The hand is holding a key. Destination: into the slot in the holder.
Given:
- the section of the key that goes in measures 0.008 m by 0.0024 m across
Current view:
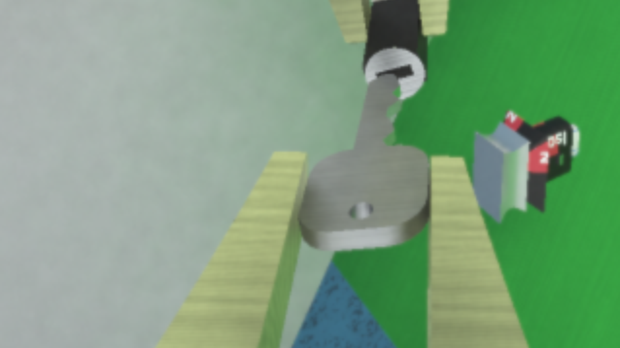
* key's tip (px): (388, 78)
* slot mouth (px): (394, 74)
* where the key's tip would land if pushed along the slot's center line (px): (388, 72)
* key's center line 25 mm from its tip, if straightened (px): (380, 155)

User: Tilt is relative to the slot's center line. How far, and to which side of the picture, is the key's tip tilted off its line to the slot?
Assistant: 2° to the right

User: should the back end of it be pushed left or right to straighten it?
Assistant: right
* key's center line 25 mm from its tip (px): (376, 142)

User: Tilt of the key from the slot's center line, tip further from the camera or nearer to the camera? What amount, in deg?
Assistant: 7° further

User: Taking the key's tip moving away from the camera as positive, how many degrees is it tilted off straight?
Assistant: 7°

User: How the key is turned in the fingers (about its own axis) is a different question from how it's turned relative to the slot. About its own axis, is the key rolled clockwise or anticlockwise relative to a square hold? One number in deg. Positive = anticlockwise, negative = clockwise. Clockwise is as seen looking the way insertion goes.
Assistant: 9
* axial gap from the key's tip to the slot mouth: 2.7 mm

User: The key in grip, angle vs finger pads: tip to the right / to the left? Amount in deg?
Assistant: 2° right

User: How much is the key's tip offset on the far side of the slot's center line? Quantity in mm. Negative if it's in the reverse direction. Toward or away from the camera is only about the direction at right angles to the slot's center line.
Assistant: -0.4
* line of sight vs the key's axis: 29°

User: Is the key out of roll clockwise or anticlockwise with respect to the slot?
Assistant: clockwise

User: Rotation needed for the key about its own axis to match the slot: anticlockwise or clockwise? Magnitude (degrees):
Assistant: 10° anticlockwise
